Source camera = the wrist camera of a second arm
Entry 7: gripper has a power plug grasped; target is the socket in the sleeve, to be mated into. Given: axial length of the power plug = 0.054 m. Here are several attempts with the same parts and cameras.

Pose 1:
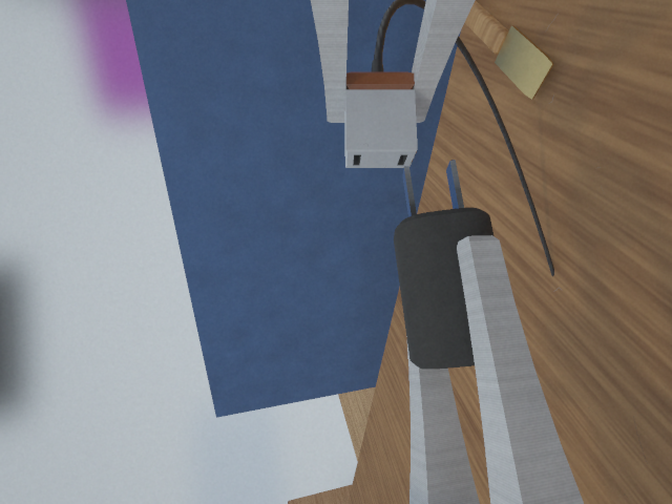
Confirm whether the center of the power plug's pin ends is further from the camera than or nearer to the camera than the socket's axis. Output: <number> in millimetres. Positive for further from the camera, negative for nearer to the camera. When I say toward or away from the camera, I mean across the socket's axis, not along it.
5.3
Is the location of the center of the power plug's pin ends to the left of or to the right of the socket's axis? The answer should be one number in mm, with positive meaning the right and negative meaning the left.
13.4
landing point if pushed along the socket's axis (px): (427, 164)
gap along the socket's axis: 0.9 mm

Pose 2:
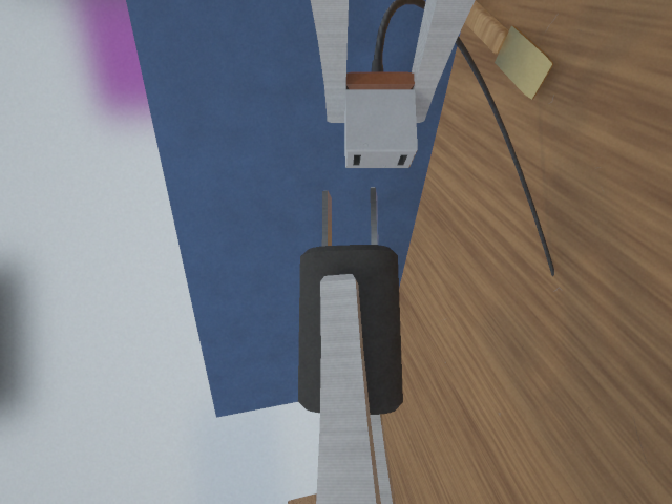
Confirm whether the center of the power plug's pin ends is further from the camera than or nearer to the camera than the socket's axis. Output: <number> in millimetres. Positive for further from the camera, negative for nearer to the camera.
-2.1
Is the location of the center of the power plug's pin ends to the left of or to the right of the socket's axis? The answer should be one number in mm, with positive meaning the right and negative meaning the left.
-8.2
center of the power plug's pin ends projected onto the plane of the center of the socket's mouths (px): (349, 158)
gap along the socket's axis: 9.9 mm

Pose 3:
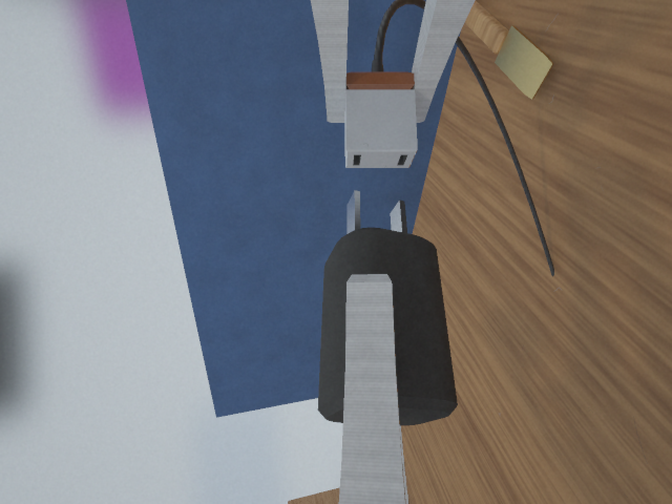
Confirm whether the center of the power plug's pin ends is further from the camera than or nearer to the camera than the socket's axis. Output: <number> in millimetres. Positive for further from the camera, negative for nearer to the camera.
-0.9
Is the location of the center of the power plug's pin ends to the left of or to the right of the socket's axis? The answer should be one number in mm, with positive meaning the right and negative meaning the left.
-1.4
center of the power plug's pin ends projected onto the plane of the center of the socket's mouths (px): (374, 159)
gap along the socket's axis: 12.5 mm

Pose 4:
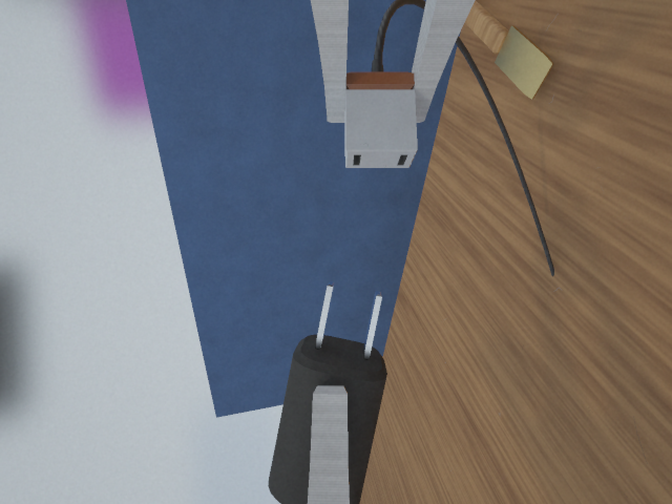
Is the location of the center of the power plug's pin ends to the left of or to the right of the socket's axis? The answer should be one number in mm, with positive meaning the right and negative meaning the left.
-7.2
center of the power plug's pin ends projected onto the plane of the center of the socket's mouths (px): (353, 160)
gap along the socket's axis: 35.8 mm

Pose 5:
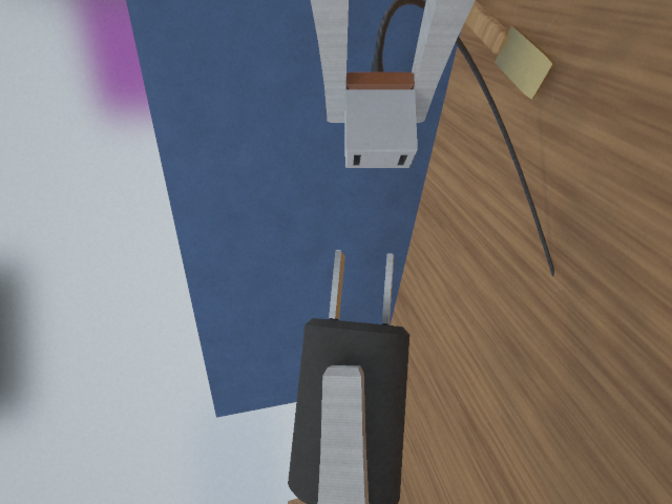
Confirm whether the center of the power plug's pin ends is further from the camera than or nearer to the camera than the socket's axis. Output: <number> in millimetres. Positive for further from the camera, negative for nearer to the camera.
-5.6
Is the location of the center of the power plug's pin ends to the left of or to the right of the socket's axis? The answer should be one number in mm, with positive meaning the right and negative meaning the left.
-4.3
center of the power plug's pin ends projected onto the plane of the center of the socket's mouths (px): (363, 151)
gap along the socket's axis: 27.6 mm

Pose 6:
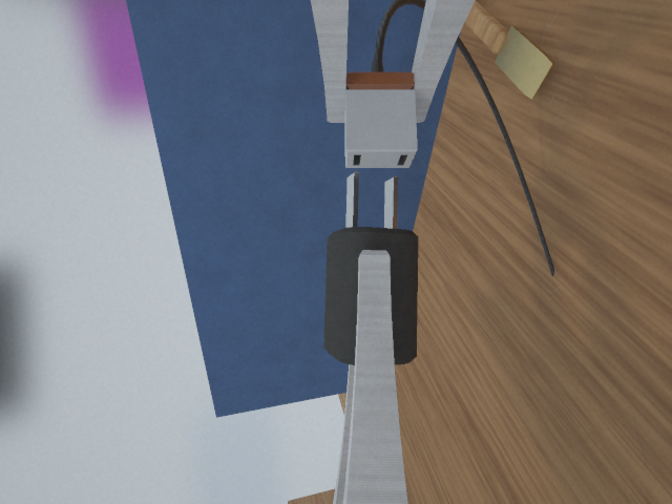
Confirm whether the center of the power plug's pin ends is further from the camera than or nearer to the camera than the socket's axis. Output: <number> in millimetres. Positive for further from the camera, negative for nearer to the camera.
10.0
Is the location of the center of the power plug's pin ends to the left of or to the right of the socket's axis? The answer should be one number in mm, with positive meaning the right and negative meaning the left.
-2.1
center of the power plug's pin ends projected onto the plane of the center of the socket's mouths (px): (372, 174)
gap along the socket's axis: 0.6 mm

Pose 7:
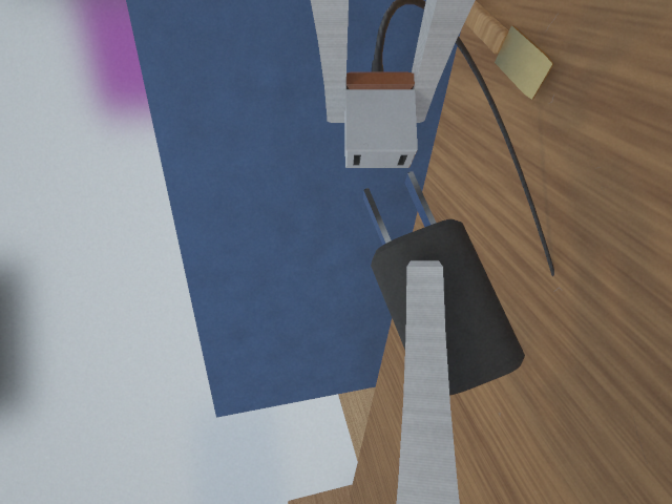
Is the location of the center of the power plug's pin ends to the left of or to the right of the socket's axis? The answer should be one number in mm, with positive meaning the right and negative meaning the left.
1.8
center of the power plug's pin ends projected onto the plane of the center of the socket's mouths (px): (386, 160)
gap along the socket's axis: 7.1 mm

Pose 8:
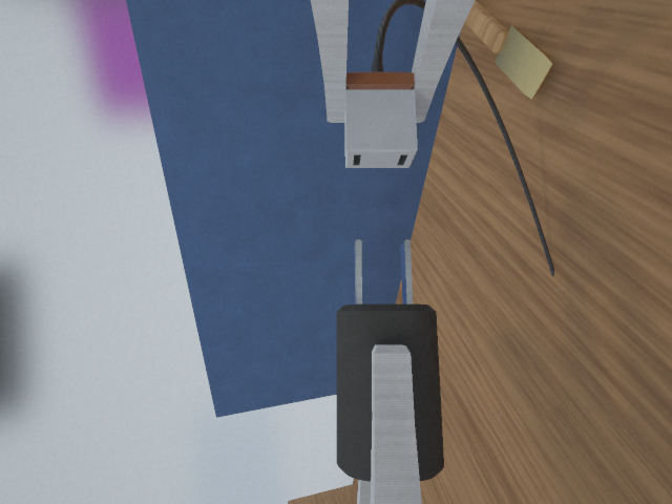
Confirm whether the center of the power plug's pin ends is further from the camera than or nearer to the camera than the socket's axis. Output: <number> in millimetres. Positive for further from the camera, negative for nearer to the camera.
0.0
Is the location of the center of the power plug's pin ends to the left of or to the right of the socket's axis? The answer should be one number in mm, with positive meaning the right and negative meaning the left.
0.0
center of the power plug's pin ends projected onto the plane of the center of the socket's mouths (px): (379, 160)
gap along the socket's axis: 23.5 mm
